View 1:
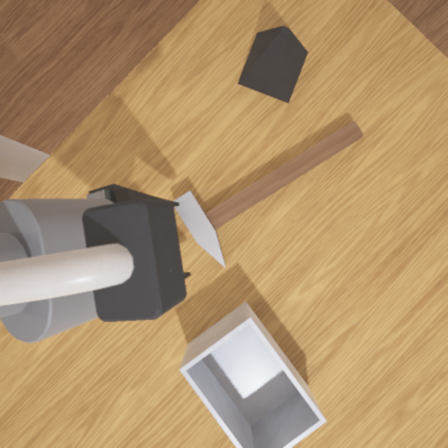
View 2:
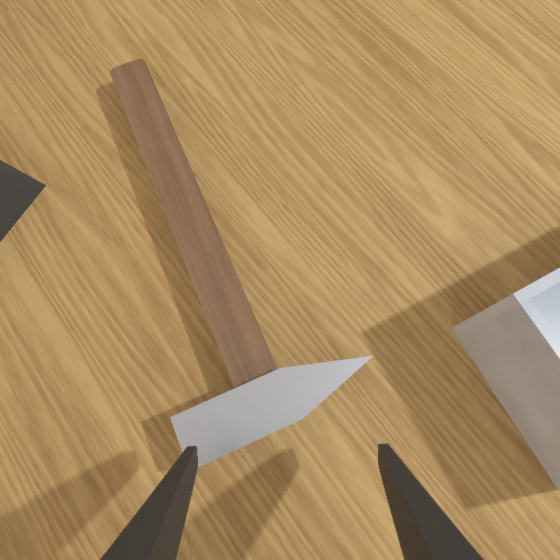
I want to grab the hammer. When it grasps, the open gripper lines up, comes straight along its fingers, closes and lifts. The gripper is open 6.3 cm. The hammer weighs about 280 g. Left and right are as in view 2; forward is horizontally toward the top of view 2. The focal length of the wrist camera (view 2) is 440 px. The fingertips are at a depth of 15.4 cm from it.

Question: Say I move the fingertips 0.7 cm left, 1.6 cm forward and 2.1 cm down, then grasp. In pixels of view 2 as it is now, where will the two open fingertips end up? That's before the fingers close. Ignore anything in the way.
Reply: (193, 407) and (348, 405)

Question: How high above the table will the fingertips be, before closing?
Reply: 1.9 cm

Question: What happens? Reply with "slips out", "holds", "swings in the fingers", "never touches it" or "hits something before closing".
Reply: hits something before closing
